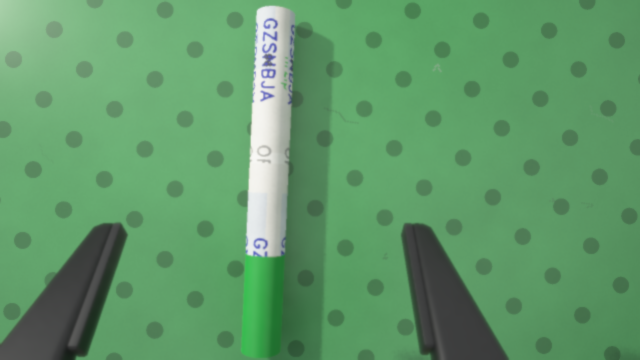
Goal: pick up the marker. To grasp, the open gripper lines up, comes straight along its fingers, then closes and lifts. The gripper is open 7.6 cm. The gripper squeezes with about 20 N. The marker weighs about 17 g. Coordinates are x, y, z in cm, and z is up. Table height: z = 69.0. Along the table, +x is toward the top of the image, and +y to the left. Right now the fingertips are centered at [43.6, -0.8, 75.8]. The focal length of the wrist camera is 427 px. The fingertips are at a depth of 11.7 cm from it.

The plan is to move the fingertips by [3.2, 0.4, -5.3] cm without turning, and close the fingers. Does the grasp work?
No
